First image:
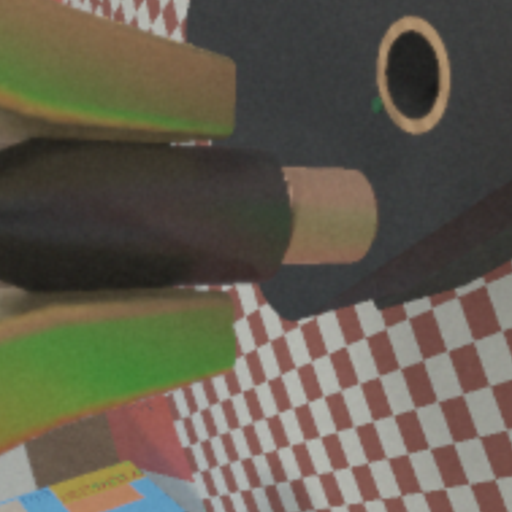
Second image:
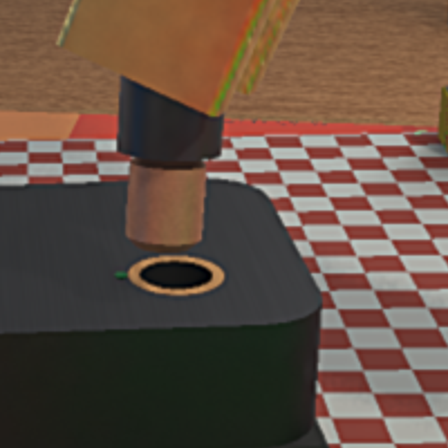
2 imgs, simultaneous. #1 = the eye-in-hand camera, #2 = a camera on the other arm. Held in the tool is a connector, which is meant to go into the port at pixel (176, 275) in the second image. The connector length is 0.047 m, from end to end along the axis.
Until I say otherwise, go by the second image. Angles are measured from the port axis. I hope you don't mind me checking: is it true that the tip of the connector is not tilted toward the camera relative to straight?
No
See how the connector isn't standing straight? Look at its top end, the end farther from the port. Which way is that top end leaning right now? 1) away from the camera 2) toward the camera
1
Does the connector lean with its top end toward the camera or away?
away
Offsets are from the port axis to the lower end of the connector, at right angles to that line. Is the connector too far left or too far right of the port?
left
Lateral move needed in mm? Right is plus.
2.1 mm
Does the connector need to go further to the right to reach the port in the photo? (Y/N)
Y
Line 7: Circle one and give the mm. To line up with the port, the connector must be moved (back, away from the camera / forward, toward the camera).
Back, away from the camera, 15.9 mm
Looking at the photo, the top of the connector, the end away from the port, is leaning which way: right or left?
right
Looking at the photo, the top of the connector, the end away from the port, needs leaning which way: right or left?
left
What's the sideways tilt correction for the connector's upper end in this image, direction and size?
Left, 2.4°
